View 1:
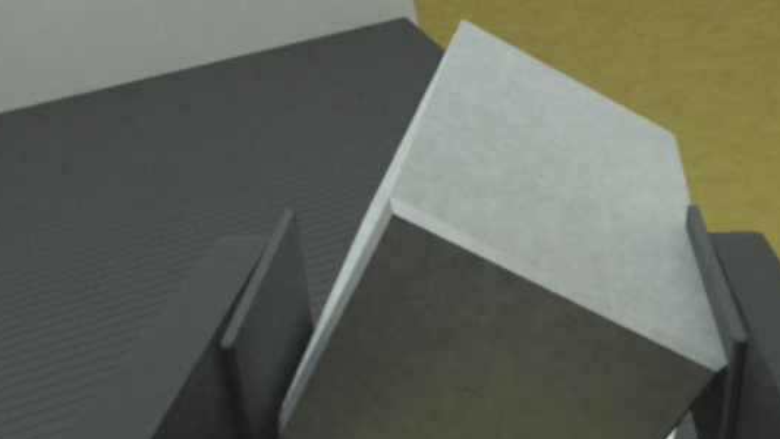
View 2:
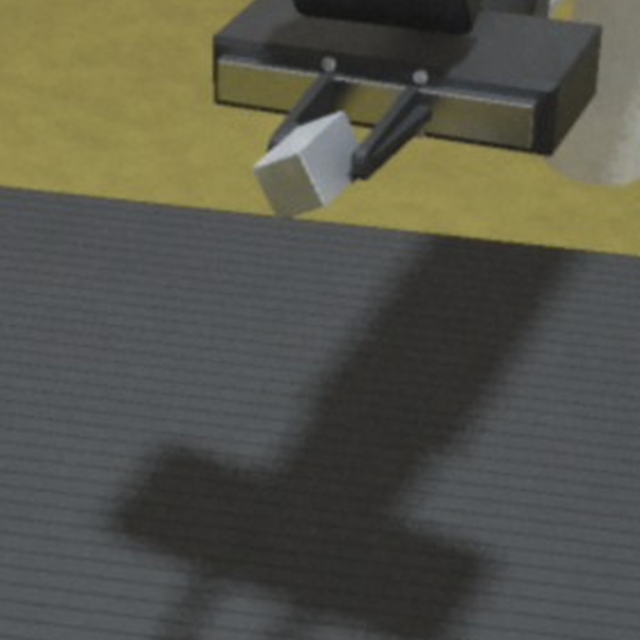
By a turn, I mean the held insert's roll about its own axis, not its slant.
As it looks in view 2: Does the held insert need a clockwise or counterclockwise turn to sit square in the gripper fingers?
clockwise
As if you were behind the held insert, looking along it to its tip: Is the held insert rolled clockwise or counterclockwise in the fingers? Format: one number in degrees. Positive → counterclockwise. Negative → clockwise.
-29
